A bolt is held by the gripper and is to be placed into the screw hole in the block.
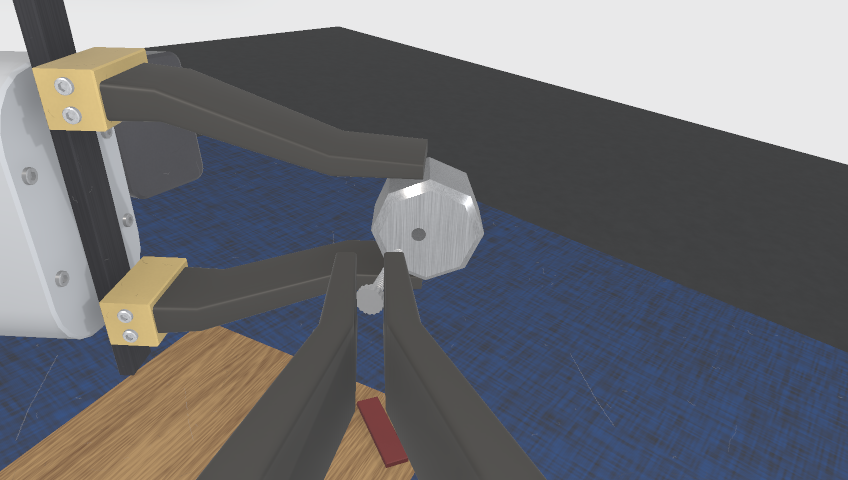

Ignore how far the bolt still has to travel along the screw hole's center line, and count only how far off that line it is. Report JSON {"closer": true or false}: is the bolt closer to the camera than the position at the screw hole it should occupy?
{"closer": true}

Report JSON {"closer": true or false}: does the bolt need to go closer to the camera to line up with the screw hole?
{"closer": false}

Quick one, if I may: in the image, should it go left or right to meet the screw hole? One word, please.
right

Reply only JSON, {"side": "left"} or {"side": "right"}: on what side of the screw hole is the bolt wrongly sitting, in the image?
{"side": "left"}

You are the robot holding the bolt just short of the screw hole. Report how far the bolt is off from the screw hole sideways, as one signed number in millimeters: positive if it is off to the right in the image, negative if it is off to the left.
-5.4 mm

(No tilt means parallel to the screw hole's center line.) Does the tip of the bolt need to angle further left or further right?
Further left

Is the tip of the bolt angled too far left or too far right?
Too far right
